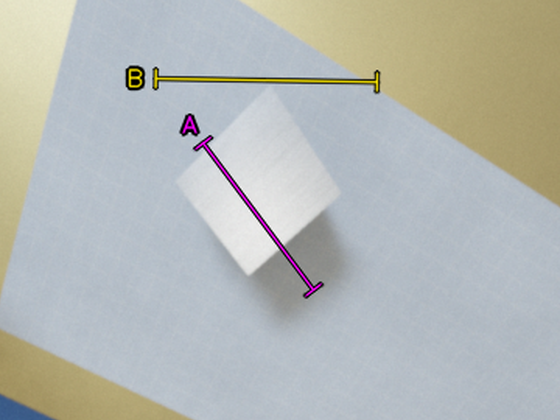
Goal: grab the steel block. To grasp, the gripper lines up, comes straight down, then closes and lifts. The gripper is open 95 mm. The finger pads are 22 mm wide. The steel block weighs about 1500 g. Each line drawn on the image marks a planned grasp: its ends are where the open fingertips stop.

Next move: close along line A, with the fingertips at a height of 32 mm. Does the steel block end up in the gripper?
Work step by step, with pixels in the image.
Open fingertips: [203, 143] and [313, 290]
Way in: clear.
The fingers overlap it by 25 mm from their tips.
Width at the pads: 55 mm
Once gripped, the pads press on it head-on.
Weight: about 1500 g
Center of mass: [258, 194], 7 mm horizontally from the middle of where it's gripped
The pads can hold that.
Answer: Yes
